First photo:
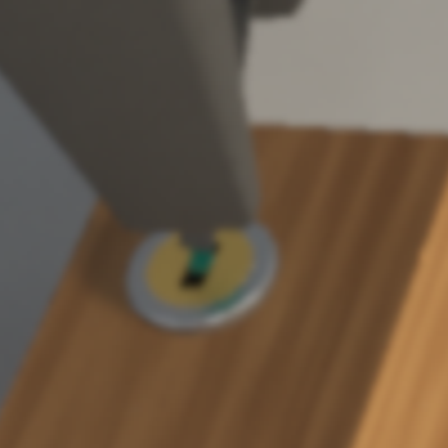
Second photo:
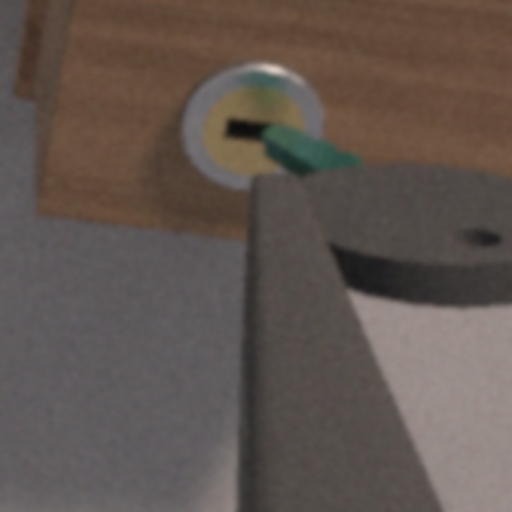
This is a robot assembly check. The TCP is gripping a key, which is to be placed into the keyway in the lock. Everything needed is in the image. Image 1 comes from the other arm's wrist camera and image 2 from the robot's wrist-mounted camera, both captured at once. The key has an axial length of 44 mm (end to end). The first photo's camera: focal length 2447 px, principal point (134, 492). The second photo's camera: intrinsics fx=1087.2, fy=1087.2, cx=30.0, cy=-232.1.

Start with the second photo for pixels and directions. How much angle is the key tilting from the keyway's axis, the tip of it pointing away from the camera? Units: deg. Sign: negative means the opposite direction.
14.6
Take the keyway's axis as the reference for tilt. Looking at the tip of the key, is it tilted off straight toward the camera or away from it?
Away
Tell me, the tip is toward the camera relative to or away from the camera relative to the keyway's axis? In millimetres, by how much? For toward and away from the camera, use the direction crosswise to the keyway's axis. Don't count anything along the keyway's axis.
Toward, 0.4 mm
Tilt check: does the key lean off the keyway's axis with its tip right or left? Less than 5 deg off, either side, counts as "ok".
Left
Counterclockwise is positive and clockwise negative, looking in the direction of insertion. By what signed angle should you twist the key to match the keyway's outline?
-8.2°
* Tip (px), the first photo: (200, 264)
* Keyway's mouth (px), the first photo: (199, 265)
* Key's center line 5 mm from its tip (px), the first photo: (202, 243)
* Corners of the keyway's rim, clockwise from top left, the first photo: (197, 240), (221, 242), (201, 290), (177, 287)
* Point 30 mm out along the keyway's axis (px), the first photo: (128, 73)
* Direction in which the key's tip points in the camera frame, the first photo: [-0.03, 0.38, 0.93]
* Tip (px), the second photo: (277, 135)
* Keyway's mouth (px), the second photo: (253, 131)
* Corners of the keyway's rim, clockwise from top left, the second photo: (227, 116), (285, 124), (280, 145), (222, 138)
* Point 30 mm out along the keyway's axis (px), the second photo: (315, 317)
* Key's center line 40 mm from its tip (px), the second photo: (484, 261)
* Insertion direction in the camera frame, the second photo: [0.00, -0.28, 0.96]
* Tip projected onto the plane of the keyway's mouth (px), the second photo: (273, 122)
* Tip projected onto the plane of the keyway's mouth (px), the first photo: (206, 280)
